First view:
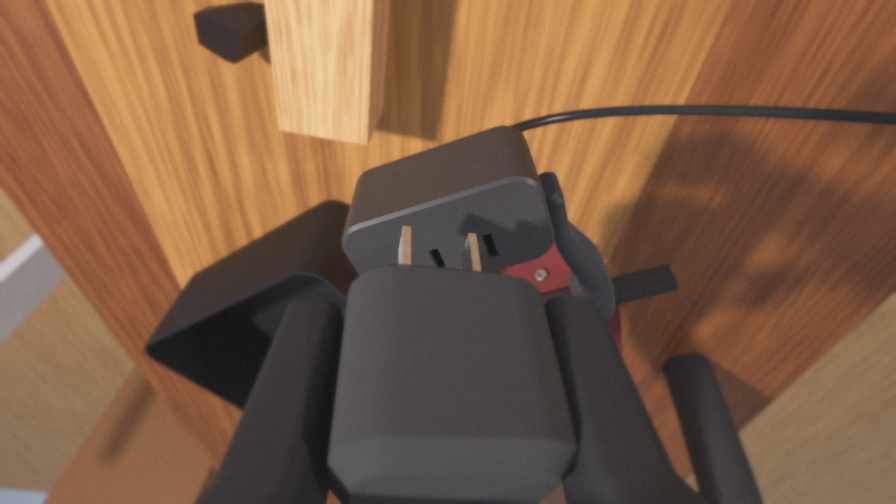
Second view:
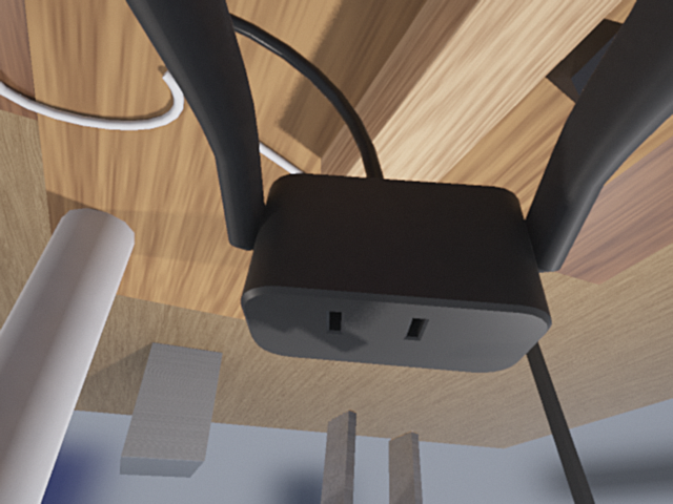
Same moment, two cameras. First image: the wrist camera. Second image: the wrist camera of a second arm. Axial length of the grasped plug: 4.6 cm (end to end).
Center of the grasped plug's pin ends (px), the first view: (436, 239)
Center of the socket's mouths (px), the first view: (463, 253)
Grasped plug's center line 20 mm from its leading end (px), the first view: (441, 326)
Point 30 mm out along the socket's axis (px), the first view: (471, 360)
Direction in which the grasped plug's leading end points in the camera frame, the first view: [-0.06, -0.73, 0.68]
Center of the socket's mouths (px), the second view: (375, 326)
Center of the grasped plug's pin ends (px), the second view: (373, 425)
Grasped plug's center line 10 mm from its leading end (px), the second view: (372, 492)
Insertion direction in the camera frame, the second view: [0.08, -0.79, 0.60]
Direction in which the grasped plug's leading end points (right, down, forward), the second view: [0.08, -0.72, 0.69]
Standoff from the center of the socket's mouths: 11 mm
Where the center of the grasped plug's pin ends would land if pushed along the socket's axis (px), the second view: (375, 362)
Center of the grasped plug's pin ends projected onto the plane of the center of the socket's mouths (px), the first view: (436, 207)

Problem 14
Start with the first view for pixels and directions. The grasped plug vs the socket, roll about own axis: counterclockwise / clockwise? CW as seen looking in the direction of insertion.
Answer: Clockwise

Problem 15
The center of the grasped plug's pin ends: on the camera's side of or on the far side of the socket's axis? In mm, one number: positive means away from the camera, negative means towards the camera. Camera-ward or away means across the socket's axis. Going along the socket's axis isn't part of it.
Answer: -14

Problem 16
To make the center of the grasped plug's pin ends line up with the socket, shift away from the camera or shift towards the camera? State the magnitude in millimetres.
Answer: 14 mm away

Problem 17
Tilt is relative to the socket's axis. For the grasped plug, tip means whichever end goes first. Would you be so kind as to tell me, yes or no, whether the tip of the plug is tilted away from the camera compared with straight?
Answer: No

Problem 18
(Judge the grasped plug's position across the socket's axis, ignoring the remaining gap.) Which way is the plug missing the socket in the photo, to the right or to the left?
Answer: It's missing it to the left.

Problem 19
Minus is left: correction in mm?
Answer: 6 mm

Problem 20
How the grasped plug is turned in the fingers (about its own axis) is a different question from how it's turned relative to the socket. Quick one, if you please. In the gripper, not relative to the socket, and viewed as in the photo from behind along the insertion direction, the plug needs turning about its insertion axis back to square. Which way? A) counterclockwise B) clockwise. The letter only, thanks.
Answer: A

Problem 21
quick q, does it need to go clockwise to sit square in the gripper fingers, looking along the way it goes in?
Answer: no

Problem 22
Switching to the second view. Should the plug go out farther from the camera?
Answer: No
